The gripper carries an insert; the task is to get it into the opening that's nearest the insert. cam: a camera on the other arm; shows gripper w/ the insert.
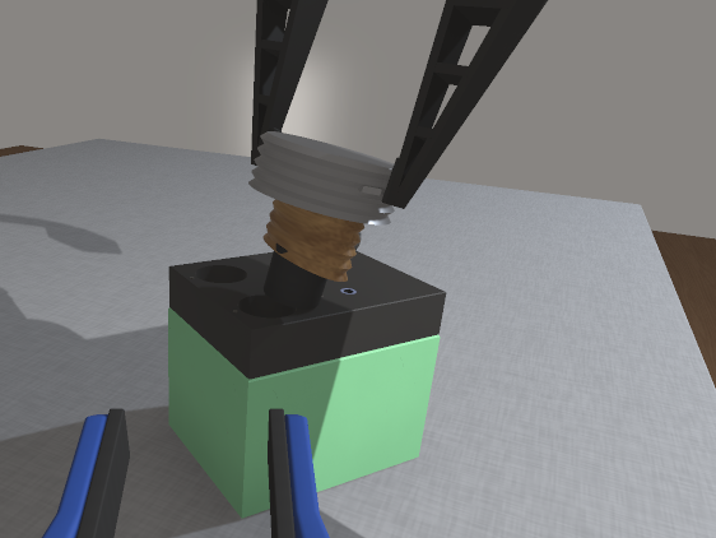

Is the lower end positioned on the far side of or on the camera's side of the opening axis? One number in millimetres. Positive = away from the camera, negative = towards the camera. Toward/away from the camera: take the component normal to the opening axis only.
4.1
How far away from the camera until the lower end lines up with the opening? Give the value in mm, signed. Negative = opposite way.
-4.1
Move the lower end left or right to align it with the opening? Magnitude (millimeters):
9.4 mm left
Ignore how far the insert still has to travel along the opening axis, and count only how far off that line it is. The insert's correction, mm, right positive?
-9.4 mm
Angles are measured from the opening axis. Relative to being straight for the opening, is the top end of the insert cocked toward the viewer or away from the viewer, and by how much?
Away from the viewer, 4°
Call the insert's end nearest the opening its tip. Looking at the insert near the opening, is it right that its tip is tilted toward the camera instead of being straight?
Yes
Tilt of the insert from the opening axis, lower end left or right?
left
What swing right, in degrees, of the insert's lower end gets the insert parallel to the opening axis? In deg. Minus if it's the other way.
12
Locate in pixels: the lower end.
[290, 297]
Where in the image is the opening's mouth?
[267, 305]
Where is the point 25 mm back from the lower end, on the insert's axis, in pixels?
[307, 241]
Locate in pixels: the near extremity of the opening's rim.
[266, 317]
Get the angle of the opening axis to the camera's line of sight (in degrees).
67
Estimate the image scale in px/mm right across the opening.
2.4
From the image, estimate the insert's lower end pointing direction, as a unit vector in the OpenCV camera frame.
[-0.24, 0.91, 0.34]
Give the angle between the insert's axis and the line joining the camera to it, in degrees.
73
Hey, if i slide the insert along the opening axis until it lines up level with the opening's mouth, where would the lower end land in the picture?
[290, 303]
